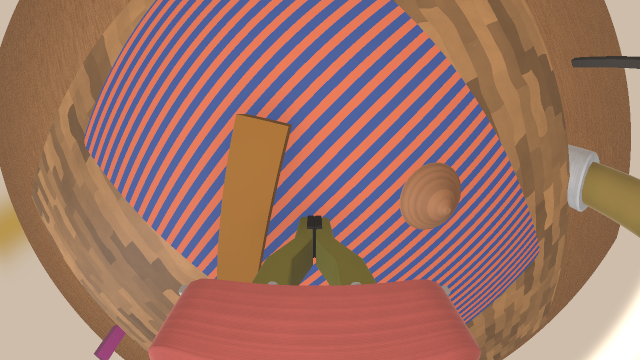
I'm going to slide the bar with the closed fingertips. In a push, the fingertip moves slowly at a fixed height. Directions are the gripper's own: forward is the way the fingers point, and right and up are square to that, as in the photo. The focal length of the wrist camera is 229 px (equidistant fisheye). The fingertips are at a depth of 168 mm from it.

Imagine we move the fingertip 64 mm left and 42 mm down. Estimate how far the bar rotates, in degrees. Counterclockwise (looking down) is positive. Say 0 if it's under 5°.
-19
